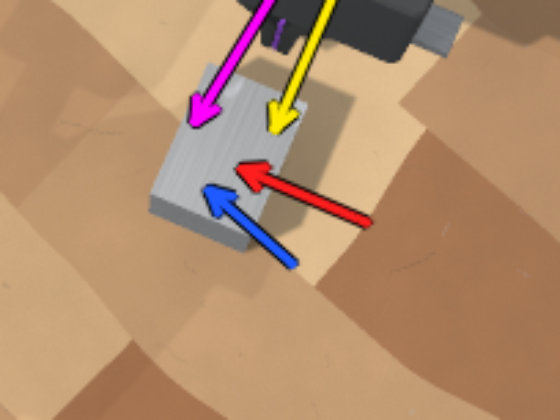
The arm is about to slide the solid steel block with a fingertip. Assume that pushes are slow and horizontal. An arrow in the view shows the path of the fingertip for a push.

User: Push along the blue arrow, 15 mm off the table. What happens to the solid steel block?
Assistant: It slides, and turns clockwise by about 35° (seen from above).
